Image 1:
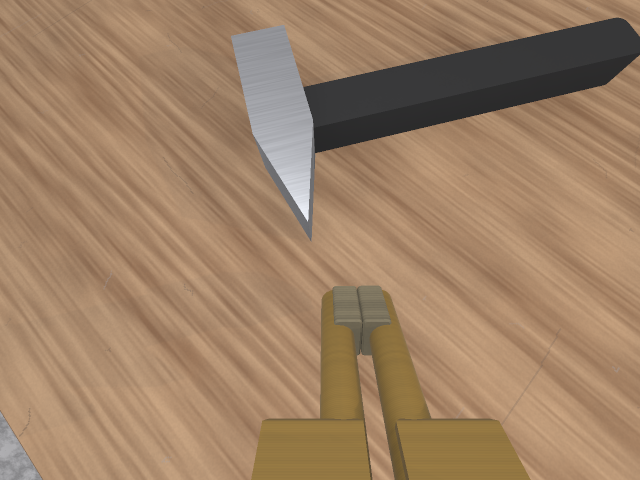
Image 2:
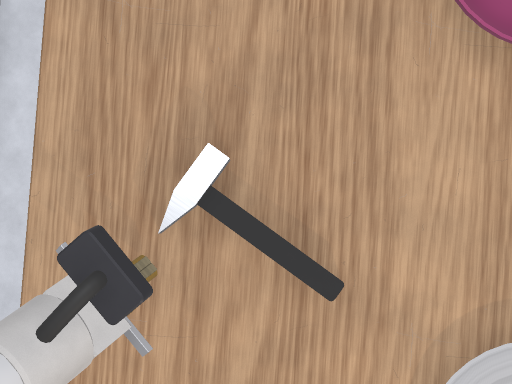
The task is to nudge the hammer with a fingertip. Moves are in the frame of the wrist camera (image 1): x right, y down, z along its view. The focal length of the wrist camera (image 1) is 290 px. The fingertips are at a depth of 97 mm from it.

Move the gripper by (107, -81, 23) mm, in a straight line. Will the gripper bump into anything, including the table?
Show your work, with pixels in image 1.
Path of the gripper's tip: (356, 301) to (608, 94)
Height above the table: 14 mm to 14 mm
Nothing is in the way.
Answer: No
